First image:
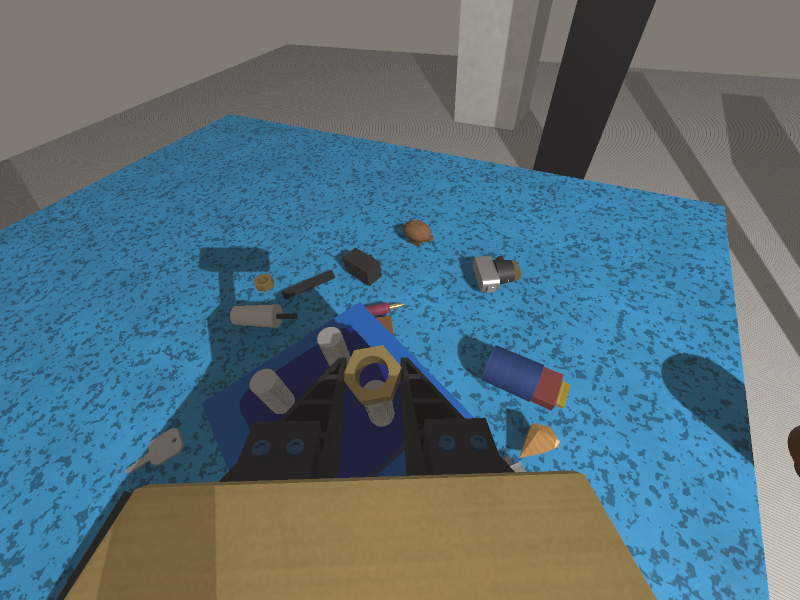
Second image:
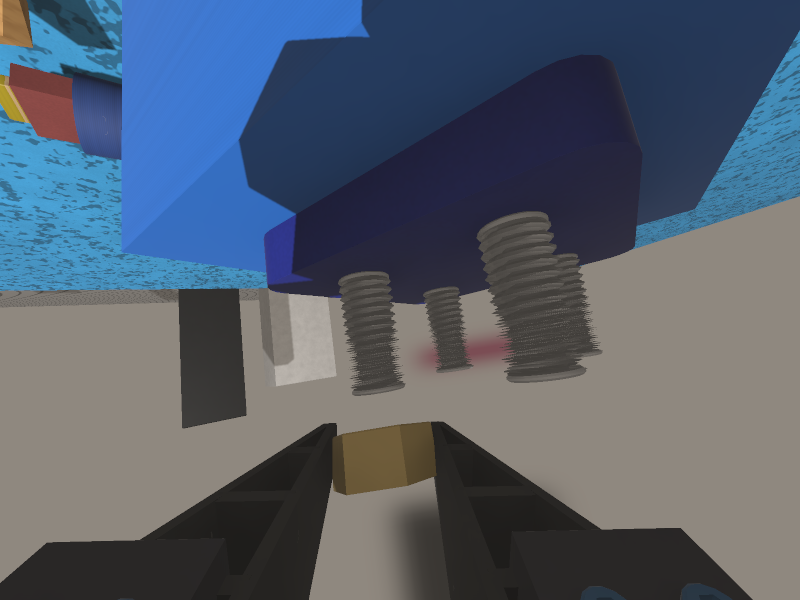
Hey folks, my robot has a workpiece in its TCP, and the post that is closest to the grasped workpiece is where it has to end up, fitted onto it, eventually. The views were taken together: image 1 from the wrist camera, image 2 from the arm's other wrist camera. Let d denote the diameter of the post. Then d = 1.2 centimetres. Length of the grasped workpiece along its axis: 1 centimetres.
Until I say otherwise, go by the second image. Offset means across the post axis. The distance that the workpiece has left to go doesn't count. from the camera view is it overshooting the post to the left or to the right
to the left
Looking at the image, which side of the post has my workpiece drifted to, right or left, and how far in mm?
Left, 1 mm
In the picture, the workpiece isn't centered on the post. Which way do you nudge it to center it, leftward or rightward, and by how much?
Rightward, 1 mm
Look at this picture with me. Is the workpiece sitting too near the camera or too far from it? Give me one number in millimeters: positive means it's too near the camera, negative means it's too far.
-2 mm
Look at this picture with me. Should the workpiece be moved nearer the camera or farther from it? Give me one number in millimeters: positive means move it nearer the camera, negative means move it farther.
+2 mm
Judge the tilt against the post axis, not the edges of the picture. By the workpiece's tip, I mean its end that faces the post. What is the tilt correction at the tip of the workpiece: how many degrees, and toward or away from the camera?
13° toward the camera
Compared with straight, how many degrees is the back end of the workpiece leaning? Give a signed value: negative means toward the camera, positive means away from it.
-13°
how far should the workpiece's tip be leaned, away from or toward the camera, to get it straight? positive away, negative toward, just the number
-13°
